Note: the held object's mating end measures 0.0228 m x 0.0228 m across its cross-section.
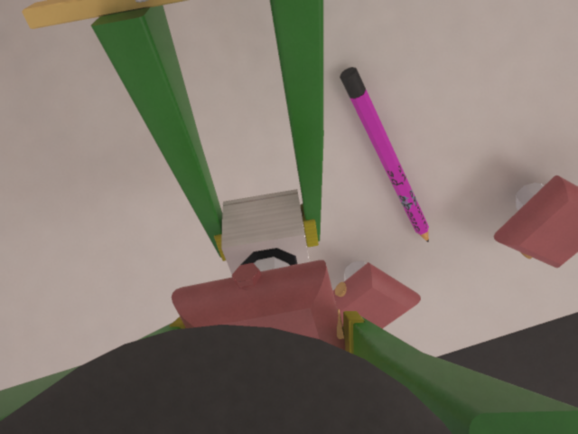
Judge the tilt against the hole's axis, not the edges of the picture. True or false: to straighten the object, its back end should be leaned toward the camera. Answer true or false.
false

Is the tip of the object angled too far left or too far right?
Too far right

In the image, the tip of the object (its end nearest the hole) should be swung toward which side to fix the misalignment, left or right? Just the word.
left

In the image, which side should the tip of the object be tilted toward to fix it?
Left
